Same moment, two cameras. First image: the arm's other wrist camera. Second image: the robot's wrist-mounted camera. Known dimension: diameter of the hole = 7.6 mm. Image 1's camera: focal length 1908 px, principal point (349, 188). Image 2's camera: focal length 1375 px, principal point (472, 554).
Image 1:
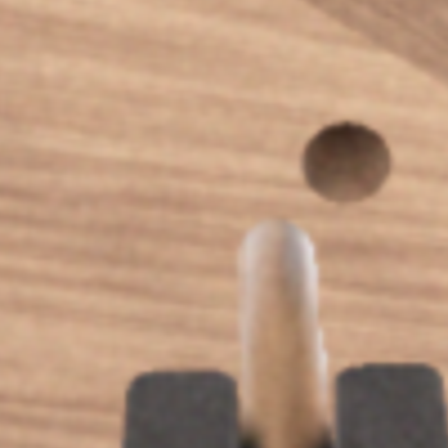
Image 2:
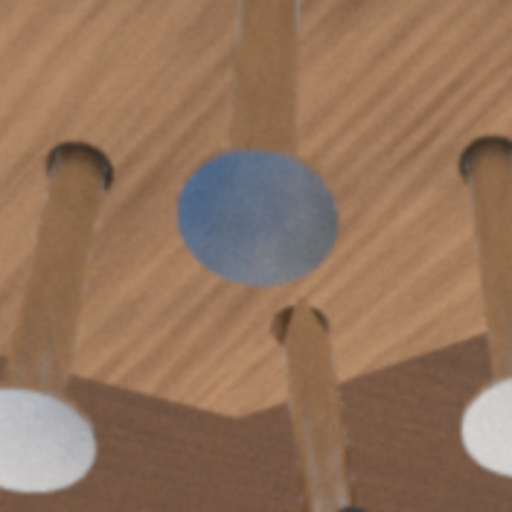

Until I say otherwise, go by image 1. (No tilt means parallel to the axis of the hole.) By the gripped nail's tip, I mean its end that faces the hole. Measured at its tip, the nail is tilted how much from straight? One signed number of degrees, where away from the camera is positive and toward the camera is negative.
+7°
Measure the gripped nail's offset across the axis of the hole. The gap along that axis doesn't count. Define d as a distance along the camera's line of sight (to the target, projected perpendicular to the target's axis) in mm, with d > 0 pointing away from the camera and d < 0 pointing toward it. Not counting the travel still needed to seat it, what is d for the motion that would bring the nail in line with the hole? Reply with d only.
-3
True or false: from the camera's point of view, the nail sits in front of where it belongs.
False
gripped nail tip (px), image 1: (274, 218)
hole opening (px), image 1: (346, 163)
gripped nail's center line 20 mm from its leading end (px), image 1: (279, 311)
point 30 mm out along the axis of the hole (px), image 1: (363, 350)
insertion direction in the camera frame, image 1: [-0.04, -0.44, 0.90]
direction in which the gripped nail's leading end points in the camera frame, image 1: [-0.05, -0.32, 0.95]
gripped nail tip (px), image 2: (300, 298)
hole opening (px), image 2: (300, 328)
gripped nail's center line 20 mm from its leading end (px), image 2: (317, 419)
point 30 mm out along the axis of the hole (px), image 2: (298, 498)
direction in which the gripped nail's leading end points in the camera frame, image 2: [-0.17, -0.79, 0.59]
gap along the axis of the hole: 3 mm
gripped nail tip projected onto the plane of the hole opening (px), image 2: (300, 283)
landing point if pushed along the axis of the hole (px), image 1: (274, 202)
